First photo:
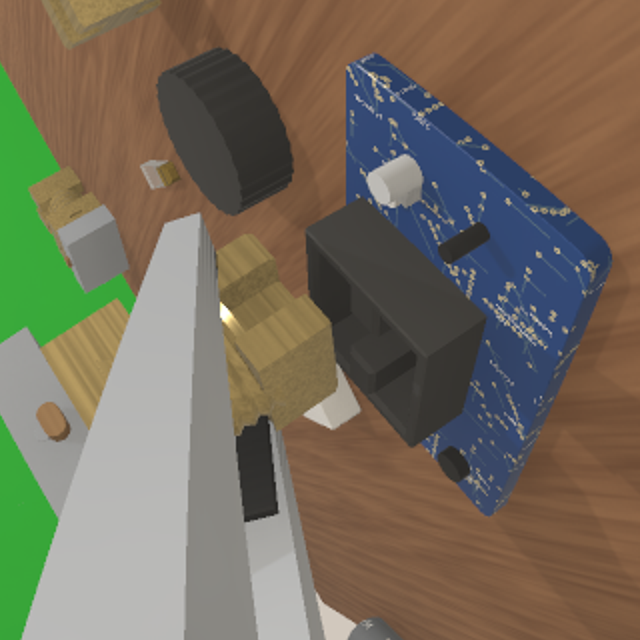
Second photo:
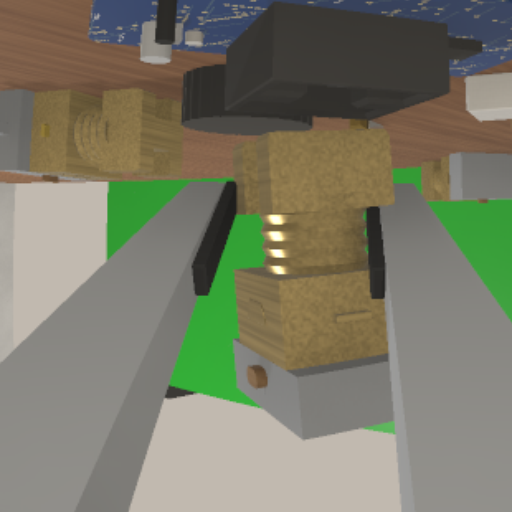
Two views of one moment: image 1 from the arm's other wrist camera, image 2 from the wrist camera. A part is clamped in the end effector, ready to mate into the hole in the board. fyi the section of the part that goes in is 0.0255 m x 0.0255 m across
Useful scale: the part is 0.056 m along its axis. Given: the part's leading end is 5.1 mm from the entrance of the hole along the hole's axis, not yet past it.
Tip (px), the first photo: (297,311)
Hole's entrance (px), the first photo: (360,343)
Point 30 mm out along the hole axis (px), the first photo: (224,429)
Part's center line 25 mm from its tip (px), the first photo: (187,383)
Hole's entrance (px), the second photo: (329,103)
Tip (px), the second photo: (306,137)
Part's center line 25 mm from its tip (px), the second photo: (315,256)
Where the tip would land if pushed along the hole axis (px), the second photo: (306,113)
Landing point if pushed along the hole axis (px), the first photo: (318,298)
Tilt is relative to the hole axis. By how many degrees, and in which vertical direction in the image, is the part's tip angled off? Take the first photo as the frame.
2° up
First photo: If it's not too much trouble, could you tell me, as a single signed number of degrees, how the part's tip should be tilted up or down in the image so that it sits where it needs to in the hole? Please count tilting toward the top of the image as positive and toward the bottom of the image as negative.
-2°
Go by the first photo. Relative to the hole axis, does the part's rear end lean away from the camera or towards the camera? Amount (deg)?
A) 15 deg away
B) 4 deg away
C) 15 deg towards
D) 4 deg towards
B
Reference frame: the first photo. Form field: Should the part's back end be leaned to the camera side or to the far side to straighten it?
The back end should be leaned 4° to the camera side.
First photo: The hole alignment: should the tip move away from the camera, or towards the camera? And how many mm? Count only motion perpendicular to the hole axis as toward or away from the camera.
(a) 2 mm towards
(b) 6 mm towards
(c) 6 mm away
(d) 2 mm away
b
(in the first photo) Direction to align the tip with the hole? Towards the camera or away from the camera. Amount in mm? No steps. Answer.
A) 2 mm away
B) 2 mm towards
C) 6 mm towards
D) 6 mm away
C
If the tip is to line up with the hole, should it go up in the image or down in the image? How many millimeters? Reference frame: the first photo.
11 mm down
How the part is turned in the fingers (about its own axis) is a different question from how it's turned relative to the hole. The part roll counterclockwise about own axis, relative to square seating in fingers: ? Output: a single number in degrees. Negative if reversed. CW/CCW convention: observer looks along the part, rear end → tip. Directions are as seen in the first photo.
-25
